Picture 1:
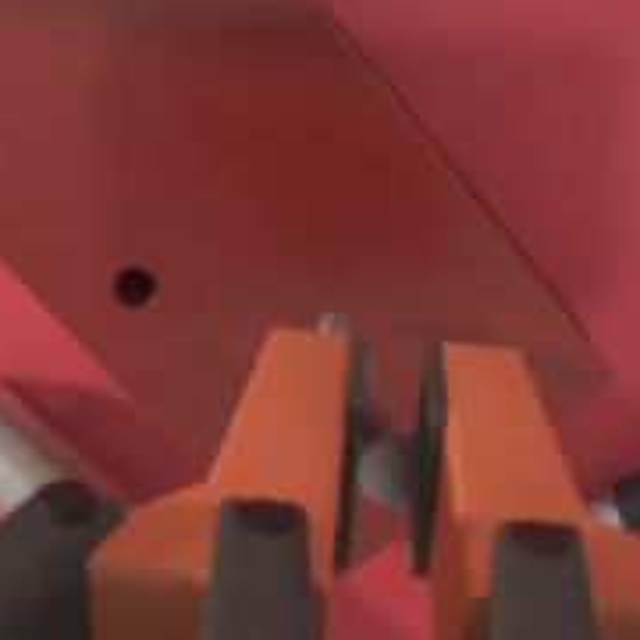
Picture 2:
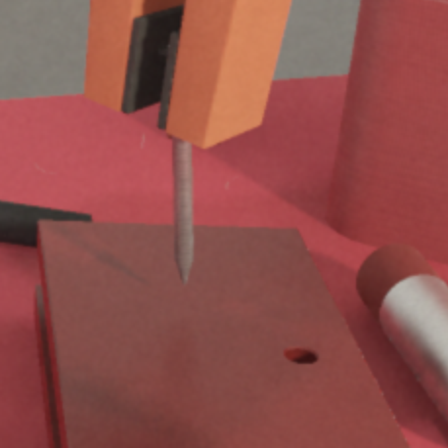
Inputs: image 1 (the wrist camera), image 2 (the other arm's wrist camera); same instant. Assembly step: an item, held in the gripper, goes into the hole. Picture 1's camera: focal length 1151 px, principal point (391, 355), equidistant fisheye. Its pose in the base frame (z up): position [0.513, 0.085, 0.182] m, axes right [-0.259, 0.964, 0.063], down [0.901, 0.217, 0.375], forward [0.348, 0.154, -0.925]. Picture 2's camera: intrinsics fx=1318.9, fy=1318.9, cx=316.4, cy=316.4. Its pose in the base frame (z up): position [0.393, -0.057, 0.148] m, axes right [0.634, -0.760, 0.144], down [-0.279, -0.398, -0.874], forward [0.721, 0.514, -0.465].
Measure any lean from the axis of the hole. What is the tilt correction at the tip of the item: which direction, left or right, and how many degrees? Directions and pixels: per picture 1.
Right, 8.0°
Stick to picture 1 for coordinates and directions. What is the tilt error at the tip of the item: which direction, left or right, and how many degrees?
Left, 8.0°
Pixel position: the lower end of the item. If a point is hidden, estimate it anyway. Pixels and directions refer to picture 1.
(326, 311)
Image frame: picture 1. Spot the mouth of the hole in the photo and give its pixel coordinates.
(134, 288)
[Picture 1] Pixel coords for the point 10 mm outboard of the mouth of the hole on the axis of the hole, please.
(124, 311)
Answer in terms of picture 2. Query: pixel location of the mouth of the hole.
(301, 354)
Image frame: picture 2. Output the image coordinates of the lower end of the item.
(184, 284)
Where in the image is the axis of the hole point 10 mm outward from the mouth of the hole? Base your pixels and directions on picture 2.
(308, 309)
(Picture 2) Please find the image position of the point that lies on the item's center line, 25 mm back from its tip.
(182, 163)
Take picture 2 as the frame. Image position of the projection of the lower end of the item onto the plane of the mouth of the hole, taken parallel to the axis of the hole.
(182, 304)
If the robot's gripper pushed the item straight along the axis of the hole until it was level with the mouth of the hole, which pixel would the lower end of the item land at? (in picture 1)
(326, 301)
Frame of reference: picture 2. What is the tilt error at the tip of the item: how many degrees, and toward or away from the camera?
4.2° toward the camera
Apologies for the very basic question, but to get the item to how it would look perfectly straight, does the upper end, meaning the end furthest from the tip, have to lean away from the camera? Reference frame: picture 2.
No
